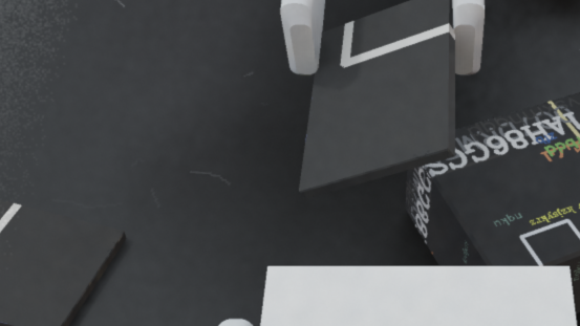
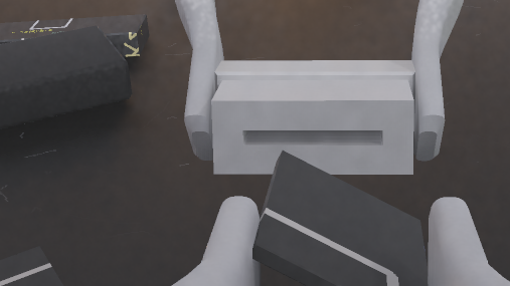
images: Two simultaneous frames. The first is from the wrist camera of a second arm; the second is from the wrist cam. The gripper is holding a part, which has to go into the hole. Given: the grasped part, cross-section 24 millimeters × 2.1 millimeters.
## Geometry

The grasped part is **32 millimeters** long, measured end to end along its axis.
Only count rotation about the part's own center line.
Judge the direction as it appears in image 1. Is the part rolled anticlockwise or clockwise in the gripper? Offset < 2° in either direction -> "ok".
anticlockwise
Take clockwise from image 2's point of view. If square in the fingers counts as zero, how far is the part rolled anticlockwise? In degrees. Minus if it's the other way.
-28
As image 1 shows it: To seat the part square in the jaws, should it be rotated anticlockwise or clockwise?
clockwise
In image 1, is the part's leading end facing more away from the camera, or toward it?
toward
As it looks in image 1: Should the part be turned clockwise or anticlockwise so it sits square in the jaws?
clockwise
